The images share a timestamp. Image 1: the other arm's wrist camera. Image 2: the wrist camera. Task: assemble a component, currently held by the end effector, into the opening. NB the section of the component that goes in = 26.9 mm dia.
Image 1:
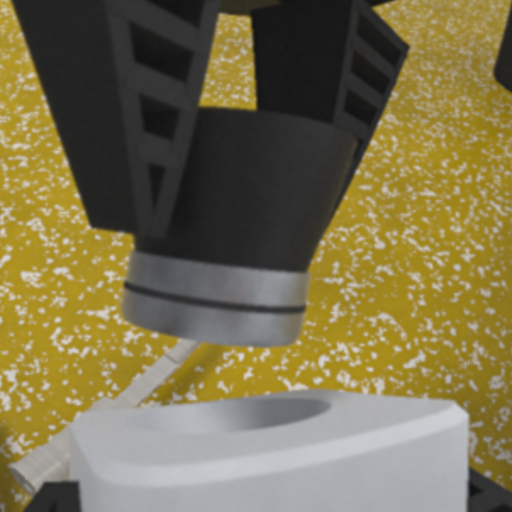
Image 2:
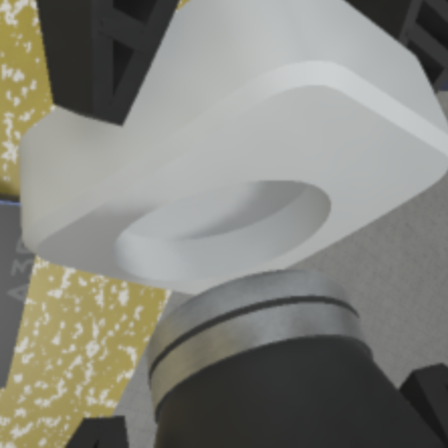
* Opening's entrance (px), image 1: [228, 414]
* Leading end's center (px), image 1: [208, 329]
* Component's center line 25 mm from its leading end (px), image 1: [234, 160]
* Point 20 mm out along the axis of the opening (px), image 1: [223, 280]
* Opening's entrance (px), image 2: [223, 237]
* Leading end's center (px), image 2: [248, 330]
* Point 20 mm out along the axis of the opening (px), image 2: [251, 379]
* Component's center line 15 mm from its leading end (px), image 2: [275, 432]
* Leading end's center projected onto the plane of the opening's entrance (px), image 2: [230, 242]
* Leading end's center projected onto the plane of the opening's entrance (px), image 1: [211, 415]

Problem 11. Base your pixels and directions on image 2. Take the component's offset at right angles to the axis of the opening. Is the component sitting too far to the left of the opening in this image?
No

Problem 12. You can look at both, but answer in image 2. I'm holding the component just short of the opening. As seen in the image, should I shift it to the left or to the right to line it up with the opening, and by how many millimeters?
To the left, 0.8 mm

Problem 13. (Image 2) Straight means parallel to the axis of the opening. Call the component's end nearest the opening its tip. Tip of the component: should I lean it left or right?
Right.

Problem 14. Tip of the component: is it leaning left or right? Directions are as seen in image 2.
Left.

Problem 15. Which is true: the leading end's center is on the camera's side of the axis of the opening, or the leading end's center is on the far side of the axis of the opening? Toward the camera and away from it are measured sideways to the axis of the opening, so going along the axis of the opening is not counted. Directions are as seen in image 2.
Far side

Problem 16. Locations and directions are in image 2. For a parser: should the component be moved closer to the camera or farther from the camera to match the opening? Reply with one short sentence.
It should be moved closer to the camera.

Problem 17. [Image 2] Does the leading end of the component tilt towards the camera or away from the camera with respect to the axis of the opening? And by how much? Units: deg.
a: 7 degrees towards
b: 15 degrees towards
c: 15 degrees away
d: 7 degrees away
c

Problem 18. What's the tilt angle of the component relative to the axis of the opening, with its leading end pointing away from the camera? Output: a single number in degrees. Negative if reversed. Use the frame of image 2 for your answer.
15
